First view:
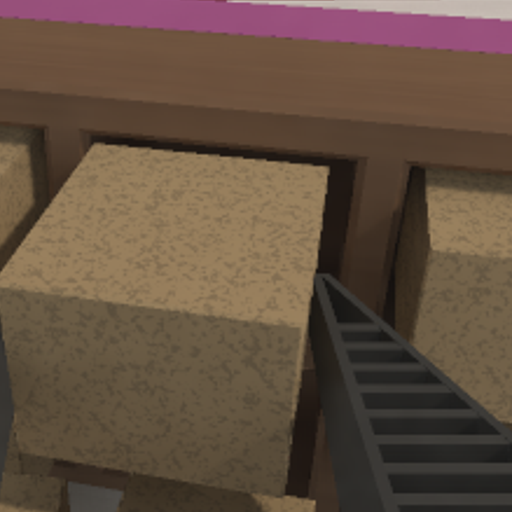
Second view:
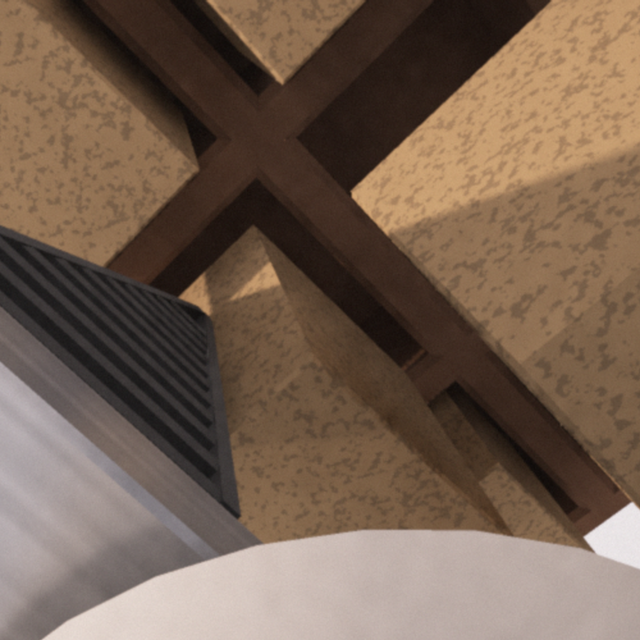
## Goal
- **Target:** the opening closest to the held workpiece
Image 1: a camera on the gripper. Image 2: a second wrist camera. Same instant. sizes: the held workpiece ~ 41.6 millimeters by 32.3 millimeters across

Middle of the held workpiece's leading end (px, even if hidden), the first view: (206, 233)
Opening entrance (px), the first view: (214, 244)
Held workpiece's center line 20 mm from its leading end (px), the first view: (183, 293)
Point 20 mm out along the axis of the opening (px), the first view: (193, 305)
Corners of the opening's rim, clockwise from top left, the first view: (87, 137), (357, 164), (330, 343), (97, 310)
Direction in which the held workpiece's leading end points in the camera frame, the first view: [0.22, -0.55, 0.80]
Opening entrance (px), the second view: (271, 348)
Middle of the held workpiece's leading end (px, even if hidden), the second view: (267, 363)
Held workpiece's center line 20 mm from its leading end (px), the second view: (287, 424)
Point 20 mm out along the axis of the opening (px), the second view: (291, 408)
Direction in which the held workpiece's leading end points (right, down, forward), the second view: [-0.13, -0.46, 0.88]
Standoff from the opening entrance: 0.2 mm
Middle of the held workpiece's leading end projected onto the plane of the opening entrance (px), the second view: (267, 362)
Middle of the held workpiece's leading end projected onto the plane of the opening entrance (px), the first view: (206, 232)

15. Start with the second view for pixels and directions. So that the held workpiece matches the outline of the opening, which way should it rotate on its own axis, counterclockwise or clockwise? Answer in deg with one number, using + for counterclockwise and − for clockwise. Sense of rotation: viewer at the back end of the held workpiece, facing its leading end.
0

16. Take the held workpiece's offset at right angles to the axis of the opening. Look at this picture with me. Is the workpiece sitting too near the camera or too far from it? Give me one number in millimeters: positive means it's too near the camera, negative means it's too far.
-2.5 mm

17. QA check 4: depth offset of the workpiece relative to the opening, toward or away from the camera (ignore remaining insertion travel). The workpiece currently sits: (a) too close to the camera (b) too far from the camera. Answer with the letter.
b

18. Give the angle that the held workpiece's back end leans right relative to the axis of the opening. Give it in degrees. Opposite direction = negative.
0

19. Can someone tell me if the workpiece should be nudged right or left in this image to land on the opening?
It should be nudged right.

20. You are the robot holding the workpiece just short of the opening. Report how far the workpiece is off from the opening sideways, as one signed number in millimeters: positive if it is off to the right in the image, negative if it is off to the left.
-1.4 mm
